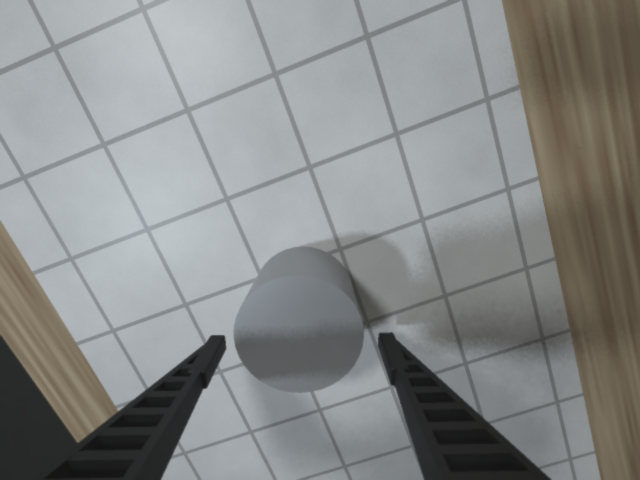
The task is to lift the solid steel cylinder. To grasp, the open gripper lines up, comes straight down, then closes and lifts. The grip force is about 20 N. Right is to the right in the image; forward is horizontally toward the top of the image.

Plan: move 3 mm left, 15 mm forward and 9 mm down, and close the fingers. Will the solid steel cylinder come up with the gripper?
Yes.

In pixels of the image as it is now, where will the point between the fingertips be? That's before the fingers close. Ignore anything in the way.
[297, 305]

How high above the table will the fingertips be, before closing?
10 mm
